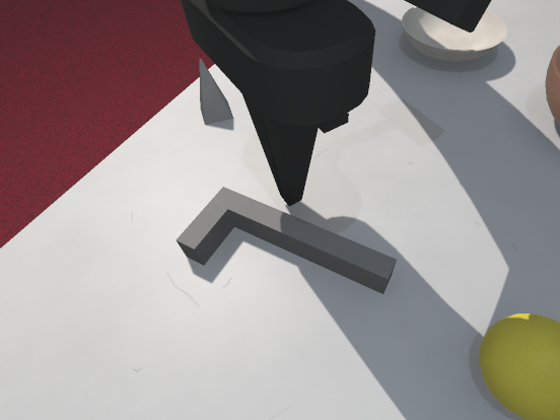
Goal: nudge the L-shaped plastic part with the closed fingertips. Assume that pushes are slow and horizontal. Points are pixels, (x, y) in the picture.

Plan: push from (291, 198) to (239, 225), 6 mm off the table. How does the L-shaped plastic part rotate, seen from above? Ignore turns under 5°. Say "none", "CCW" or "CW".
CCW
